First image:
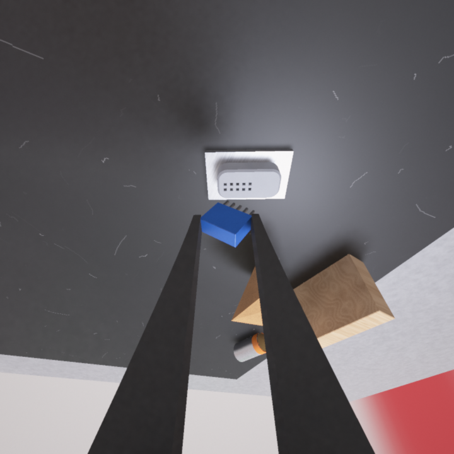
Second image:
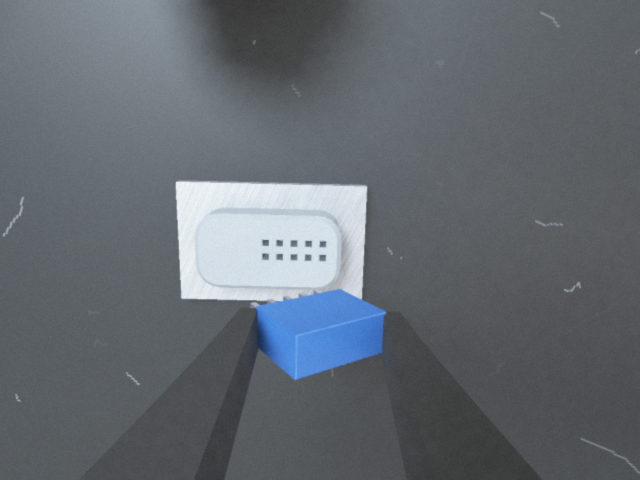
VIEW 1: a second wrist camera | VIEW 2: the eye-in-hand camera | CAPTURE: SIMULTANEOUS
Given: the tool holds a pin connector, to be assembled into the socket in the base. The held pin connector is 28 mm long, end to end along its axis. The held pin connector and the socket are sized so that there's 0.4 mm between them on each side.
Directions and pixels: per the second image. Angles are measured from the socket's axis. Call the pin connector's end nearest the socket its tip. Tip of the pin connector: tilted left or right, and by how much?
Left by 33°
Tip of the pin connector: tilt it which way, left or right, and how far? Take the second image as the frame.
33° to the right
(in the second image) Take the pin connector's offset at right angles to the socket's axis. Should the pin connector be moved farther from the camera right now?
No
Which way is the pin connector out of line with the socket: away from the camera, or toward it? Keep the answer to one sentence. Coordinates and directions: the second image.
It is out of line away from the camera.
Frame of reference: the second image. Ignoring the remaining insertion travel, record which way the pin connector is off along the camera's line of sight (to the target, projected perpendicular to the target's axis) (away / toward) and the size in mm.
Away, 6 mm
